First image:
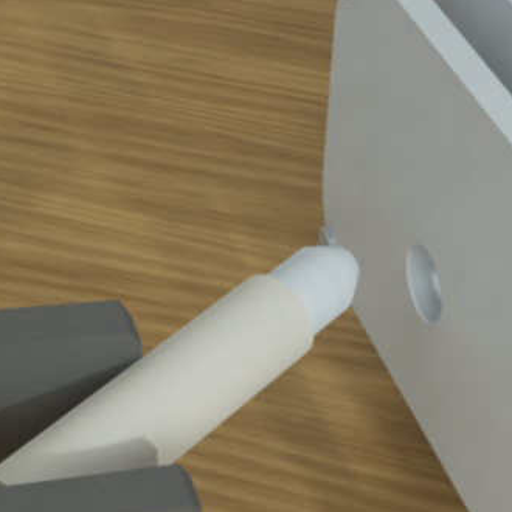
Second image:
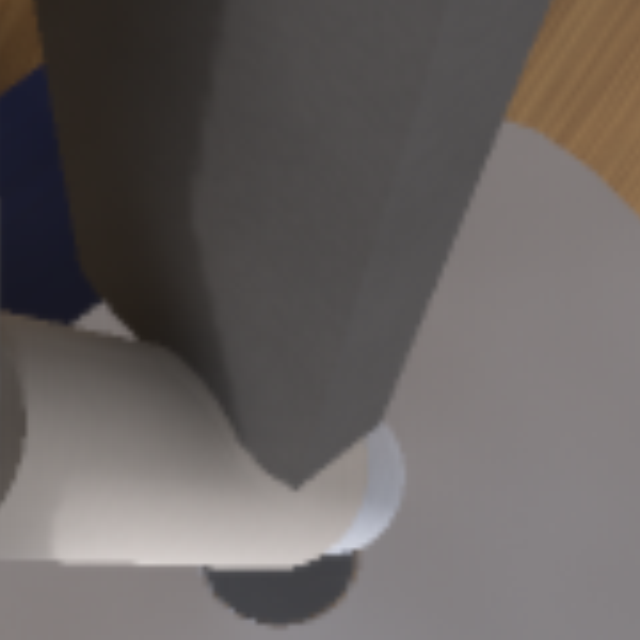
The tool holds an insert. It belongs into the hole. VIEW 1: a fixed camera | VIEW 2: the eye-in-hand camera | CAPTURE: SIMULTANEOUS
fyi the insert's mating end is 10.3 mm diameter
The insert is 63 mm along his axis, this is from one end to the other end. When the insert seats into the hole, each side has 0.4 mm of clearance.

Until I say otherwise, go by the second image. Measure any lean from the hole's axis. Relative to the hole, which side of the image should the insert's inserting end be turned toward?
Left

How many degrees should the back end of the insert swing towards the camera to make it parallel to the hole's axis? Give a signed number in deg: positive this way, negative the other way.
-24.5

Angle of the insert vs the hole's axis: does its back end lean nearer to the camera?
yes

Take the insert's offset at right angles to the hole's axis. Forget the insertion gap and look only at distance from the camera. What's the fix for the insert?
Move it toward the camera.

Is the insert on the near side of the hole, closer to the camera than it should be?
No

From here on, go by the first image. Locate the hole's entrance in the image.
x=423, y=283

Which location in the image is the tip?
x=342, y=264

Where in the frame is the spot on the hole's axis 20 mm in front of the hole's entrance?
x=289, y=310

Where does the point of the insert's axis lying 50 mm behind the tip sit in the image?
x=89, y=462

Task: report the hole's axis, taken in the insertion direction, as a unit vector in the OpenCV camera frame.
[0.95, -0.16, 0.26]

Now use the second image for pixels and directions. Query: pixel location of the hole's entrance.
x=279, y=549

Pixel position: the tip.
x=354, y=479

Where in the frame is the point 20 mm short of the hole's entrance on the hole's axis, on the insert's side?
x=286, y=425

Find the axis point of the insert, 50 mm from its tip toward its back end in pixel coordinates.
x=28, y=440

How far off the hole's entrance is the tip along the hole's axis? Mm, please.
10.9 mm

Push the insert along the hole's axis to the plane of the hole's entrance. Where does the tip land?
x=347, y=544

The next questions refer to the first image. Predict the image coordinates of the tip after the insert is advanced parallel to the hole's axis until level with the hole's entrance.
x=414, y=250

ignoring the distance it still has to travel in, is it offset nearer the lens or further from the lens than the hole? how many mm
further from the lens, 0.9 mm

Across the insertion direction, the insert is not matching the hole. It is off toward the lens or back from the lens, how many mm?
Back from the lens, 0.9 mm.

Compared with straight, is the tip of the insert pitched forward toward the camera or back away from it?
The tip is pitched back away from the camera.
